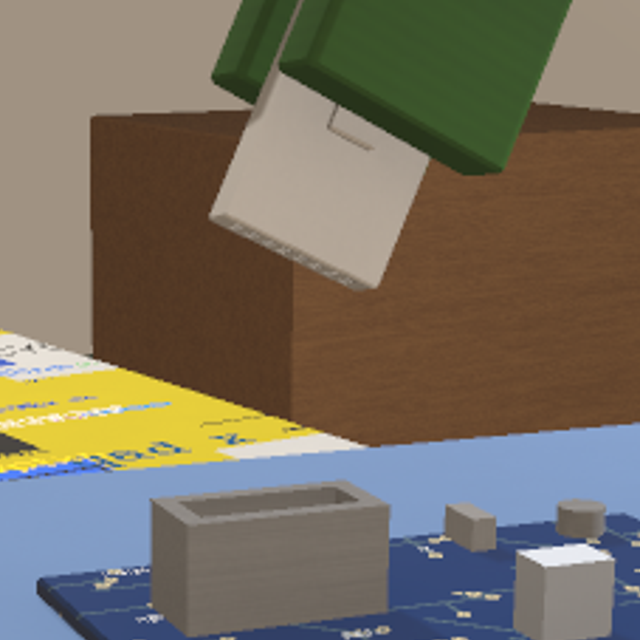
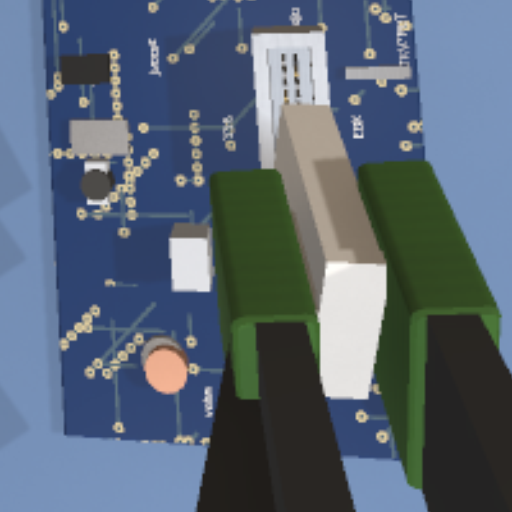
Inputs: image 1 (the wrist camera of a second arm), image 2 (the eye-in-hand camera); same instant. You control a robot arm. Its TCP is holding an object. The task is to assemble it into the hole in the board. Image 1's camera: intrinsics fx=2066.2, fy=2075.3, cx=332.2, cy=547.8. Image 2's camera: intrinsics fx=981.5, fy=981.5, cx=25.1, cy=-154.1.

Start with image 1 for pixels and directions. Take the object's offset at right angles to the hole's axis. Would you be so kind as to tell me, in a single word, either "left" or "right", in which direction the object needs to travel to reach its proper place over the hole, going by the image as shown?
left

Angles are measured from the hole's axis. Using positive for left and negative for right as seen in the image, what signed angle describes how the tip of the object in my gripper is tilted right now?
21°

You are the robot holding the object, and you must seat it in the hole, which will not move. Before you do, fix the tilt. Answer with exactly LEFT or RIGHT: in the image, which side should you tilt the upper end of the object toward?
LEFT

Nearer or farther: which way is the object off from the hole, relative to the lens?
Farther

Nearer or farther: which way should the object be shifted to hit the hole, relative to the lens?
Nearer

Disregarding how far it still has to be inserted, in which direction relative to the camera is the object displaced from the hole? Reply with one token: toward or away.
away

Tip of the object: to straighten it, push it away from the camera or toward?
Away
